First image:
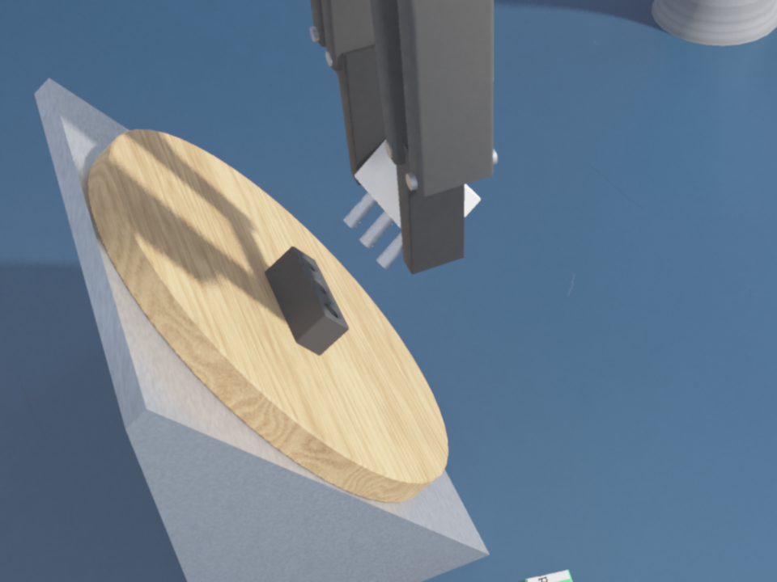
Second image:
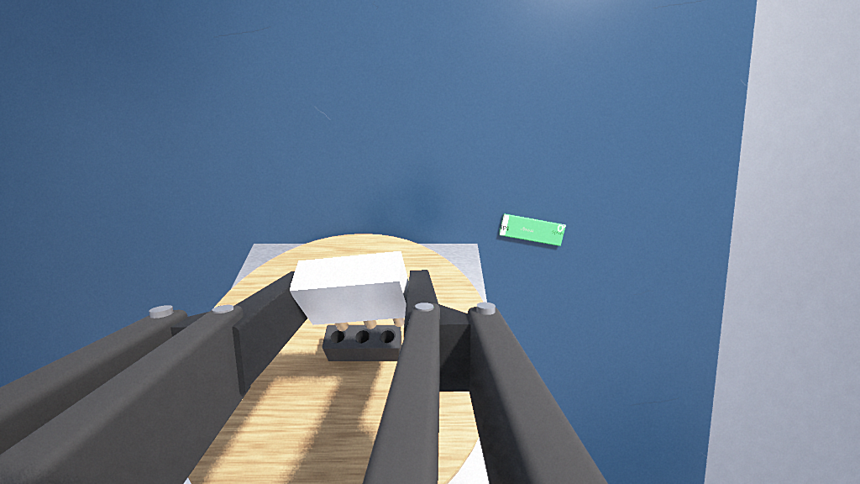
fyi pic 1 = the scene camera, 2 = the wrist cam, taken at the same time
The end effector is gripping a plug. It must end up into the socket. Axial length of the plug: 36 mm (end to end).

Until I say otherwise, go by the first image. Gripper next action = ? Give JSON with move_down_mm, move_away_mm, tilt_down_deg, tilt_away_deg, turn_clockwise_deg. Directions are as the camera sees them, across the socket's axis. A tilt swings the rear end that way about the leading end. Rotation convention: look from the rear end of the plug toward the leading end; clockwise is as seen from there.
{"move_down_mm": 0.1, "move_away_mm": 10.7, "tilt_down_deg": 5, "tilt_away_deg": -5, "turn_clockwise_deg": 1}
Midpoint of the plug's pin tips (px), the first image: (365, 244)
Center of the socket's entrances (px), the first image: (320, 286)
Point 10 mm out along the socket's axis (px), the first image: (341, 266)
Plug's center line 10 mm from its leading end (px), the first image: (385, 220)
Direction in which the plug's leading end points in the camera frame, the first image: [-0.66, 0.73, 0.16]
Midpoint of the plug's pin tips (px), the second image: (371, 324)
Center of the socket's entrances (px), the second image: (362, 335)
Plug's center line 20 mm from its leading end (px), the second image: (358, 296)
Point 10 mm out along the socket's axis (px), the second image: (359, 324)
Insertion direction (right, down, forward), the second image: [0.00, 0.70, 0.71]
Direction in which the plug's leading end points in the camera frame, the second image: [0.13, 0.69, 0.71]
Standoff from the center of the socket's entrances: 23.4 mm
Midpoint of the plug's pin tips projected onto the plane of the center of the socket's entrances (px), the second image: (376, 350)
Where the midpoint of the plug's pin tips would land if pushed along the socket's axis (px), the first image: (313, 292)
